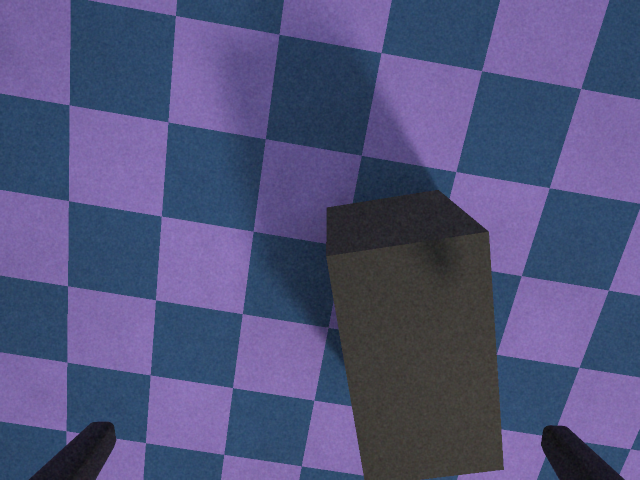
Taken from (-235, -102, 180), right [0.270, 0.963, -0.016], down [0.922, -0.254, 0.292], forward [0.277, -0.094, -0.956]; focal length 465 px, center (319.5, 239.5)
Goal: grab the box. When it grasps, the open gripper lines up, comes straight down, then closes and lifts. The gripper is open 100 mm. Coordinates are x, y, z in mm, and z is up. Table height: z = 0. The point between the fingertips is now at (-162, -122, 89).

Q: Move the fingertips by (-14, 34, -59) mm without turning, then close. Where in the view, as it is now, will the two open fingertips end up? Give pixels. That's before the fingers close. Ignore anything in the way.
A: (265, 260) and (559, 261)

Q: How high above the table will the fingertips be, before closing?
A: 30 mm

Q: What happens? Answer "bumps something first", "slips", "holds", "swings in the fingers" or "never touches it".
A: holds

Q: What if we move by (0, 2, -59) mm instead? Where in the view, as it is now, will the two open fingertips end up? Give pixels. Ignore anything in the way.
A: (193, 318) and (475, 319)

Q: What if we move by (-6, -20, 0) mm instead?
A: (29, 431) and (454, 435)

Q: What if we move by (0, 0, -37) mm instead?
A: (166, 351) and (489, 353)

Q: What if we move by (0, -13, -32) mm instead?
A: (122, 369) and (451, 371)

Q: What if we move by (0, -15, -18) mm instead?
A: (93, 399) and (456, 402)
